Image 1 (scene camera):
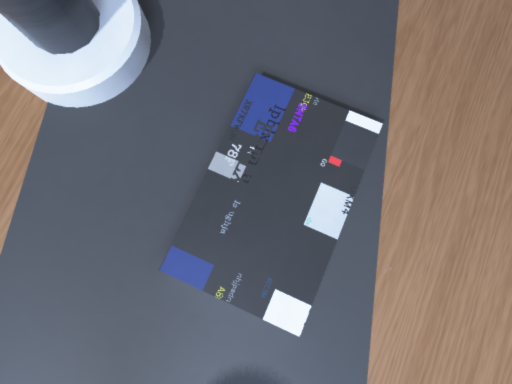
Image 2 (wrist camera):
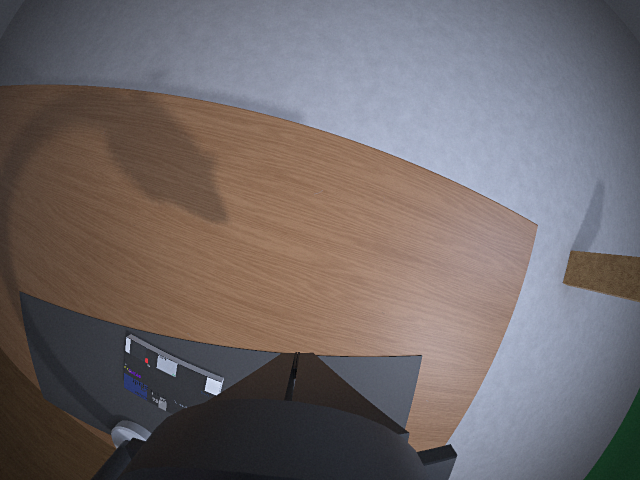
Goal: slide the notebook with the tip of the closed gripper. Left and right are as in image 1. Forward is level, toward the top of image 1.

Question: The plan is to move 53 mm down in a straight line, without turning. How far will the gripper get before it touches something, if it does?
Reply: All the way
